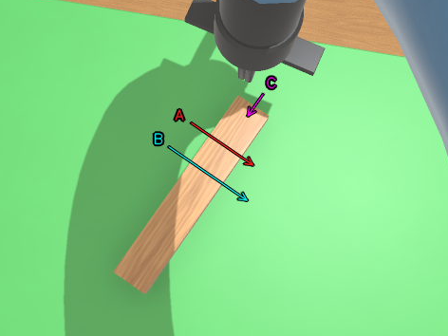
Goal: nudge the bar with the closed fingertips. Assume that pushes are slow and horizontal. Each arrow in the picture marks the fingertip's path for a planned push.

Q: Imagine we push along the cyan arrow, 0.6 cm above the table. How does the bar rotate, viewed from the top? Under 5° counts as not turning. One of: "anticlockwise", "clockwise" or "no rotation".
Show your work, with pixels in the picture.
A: The push goes from (168, 146) to (246, 200).
In the picture, it goes mostly right.
The center of mass is at (192, 194).
The push's line passes above the center of mass.
Pushing right, above the center of mass, turns it clockwise.
Answer: clockwise
